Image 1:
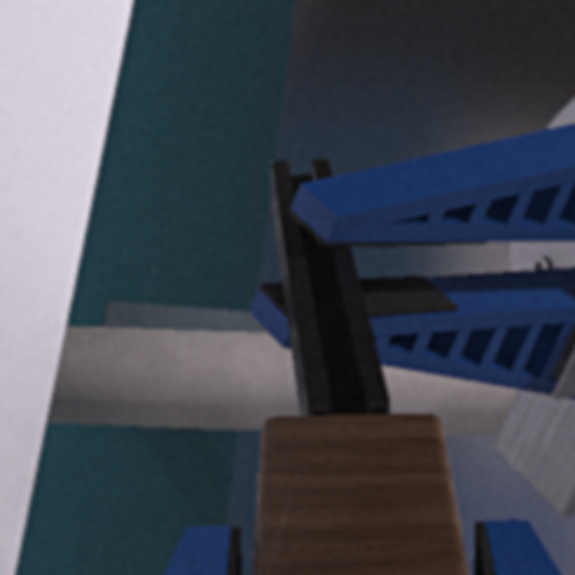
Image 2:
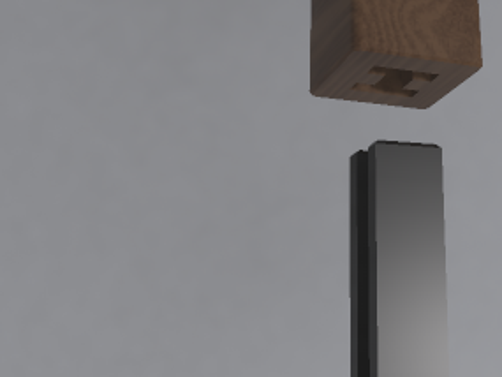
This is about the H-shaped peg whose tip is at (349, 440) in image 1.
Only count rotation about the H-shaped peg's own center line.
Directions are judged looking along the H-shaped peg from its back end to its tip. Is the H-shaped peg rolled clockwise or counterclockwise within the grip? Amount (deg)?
Clockwise, 21 degrees
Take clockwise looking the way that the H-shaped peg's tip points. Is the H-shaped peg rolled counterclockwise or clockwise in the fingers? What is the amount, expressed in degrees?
Clockwise, 21 degrees
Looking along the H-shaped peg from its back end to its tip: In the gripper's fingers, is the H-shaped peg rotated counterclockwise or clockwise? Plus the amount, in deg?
Clockwise, 21 degrees
